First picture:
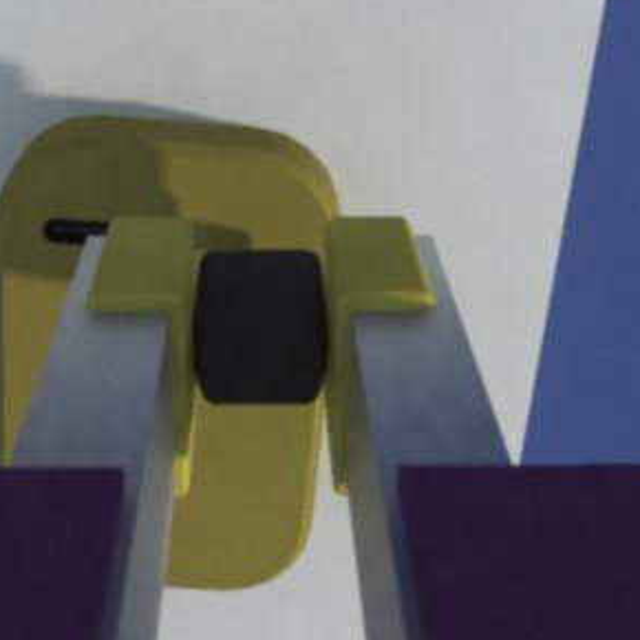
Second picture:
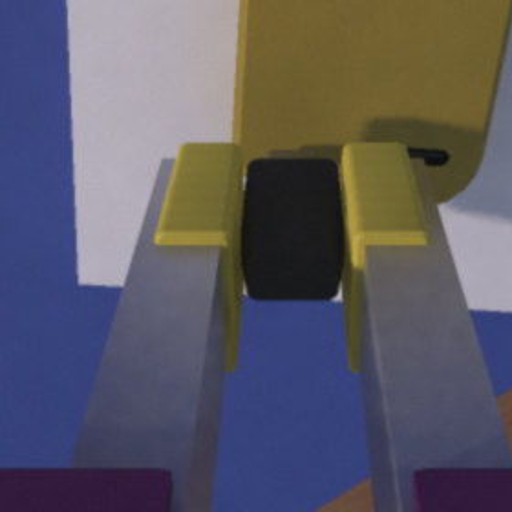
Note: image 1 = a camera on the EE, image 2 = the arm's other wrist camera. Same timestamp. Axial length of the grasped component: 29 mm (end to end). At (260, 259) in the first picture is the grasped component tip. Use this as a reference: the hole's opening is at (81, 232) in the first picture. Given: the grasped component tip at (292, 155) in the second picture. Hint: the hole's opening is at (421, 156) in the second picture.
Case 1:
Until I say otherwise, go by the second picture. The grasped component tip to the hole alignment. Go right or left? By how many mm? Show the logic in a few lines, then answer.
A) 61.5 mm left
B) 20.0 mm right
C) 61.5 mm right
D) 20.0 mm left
Tip at (292, 155), hole at (421, 156)
Gap along the axis ≈ 3.2 mm
Pushed straight in, it lands at (292, 145)
Its miss has a component of 126.0 px left
Scale that way ≈ 6.31 px/mm
Offset = 126.0 / 6.31 = 20.0 mm
=> B
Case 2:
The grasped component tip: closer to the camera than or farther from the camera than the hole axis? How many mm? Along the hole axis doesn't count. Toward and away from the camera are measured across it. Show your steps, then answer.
The second picture: tip at (292, 155), hole at (421, 156)
The first picture: tip at (260, 259), hole at (81, 232)
Let g be the gap along the axis, d the offset away from the second picture's camera, and s the offset to the right in the second picture
s ≈ -20.0 mm
In the second picture it looks -5.4 mm out along the axis: 0.53 g + 0.84 d + 0.13 s = -5.4
In the first picture it looks -4.2 mm out along the axis: 0.37 g - 0.79 d + 0.48 s = -4.2
Solving: g = 3.2 mm, d = -5.3 mm
=> 5.3 mm closer
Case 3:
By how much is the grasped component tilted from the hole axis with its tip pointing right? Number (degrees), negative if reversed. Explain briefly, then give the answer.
Tip at (292, 155)
20 mm back along its center line: (292, 233)
If it were straight, that would be at (292, 233)
The difference has a component of 0.0 px right
At about 7.61 px/mm, that's 0.0 / 7.61 = 0.0 mm
Its tail end leans asin(0.0 / 20) = 0° that way
=> 0
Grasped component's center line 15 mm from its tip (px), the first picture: (260, 312)
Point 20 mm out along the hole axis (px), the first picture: (56, 301)
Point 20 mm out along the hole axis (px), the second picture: (444, 232)
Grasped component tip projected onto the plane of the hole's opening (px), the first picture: (260, 249)
